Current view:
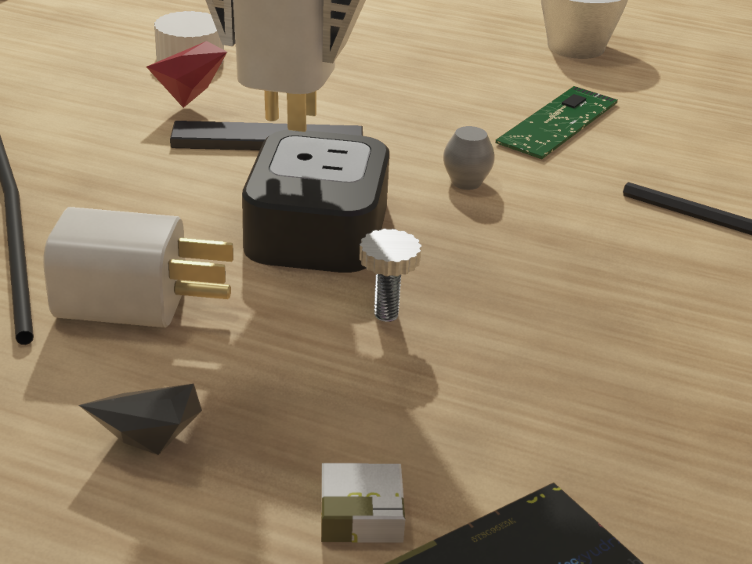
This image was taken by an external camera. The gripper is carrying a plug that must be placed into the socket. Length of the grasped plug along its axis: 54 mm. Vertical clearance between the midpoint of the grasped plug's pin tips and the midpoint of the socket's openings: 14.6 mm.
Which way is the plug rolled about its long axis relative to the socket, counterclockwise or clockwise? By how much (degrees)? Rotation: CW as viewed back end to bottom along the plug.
clockwise, 7°

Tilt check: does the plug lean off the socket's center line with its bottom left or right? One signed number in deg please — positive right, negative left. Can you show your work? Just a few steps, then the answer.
Bottom at (288, 121)
30 mm back along its center line: (286, 39)
If it were straight, that would be at (288, 40)
The difference has a component of 2.7 px left
At about 2.99 px/mm, that's 2.7 / 2.99 = 0.9 mm
Its back end leans asin(0.9 / 30) = 2° that way, so its bottom points right
Answer: 2

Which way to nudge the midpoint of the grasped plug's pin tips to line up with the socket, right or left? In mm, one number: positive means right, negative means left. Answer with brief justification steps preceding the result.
Bottom at (288, 121), socket at (320, 158)
Gap along the axis ≈ 14.6 mm
Pushed straight in, it lands at (288, 158)
Its miss has a component of 32.7 px left
Scale that way ≈ 2.81 px/mm
Offset = 32.7 / 2.81 = 11.6 mm
Answer: 11.6
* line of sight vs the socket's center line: 62°
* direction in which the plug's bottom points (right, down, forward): [-0.02, 0.83, 0.56]
